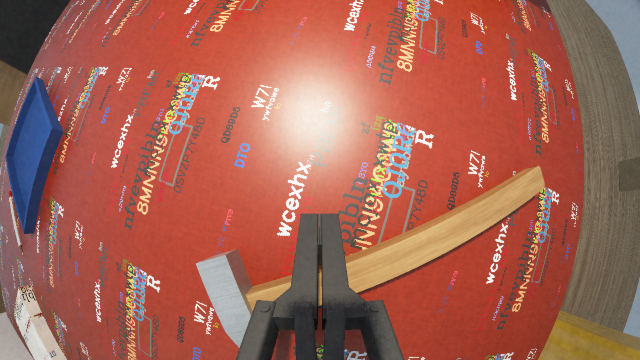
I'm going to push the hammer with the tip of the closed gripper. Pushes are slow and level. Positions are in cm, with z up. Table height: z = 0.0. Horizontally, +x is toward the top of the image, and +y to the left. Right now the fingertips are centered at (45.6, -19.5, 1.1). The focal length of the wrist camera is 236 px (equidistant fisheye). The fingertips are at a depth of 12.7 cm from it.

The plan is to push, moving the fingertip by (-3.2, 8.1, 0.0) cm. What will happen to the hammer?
It slides, and turns counterclockwise by about 30° (seen from above).

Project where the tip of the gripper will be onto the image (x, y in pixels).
(189, 269)

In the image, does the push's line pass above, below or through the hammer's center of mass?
Above it

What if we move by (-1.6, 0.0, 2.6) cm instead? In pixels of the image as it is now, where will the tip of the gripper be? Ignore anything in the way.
(319, 264)

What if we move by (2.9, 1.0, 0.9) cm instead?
(301, 169)
